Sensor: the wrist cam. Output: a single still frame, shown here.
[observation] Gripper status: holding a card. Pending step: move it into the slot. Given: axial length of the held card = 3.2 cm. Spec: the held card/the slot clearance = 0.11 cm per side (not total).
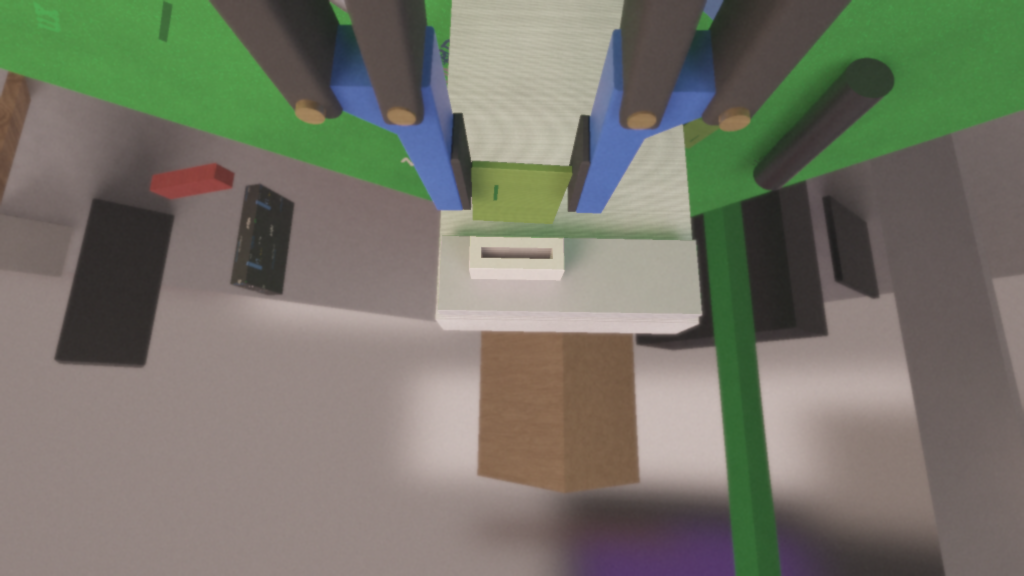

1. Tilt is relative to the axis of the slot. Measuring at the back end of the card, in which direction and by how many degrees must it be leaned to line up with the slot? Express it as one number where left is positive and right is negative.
+3°
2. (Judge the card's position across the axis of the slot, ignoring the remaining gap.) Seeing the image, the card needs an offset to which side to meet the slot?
The right
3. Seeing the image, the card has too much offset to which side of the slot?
The left
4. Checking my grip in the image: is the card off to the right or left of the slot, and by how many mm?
Left, 2 mm
